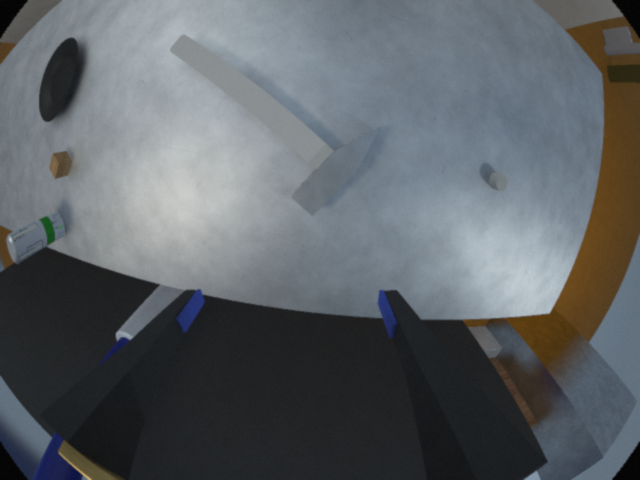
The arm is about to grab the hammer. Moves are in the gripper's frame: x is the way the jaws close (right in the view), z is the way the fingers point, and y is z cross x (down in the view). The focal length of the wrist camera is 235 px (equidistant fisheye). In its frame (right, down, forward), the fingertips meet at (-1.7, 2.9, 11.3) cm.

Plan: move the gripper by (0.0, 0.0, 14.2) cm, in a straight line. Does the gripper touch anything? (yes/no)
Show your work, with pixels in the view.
Path of the gripper's tip: (286, 298) to (303, 218)
Height above the table: 16.2 cm to 2.0 cm
Nothing is in the way.
Answer: no

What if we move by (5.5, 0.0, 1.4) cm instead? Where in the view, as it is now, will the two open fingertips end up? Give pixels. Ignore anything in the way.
(305, 283) and (456, 276)

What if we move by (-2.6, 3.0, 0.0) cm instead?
(181, 331) and (325, 341)

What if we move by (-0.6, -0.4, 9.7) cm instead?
(241, 229) and (345, 227)

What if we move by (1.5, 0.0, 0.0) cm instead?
(228, 297) and (406, 294)
